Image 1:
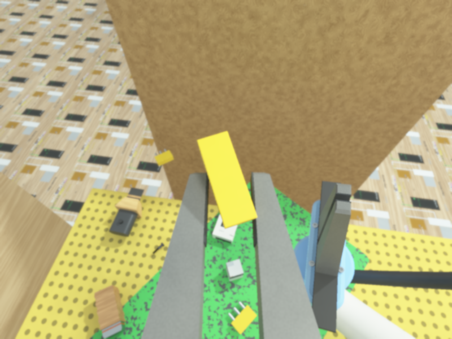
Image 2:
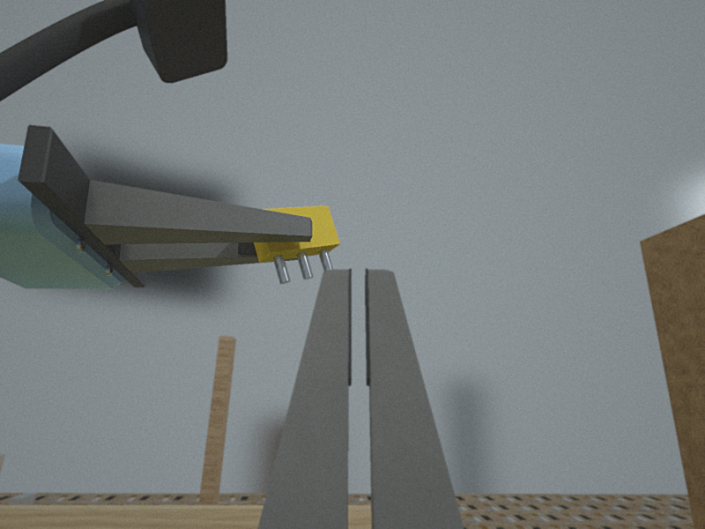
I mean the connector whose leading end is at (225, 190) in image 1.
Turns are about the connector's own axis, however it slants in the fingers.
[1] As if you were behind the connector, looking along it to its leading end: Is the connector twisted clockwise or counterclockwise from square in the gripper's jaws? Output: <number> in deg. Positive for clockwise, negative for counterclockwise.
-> -18

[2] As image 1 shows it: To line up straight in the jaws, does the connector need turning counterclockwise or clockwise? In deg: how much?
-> Clockwise, 18 deg
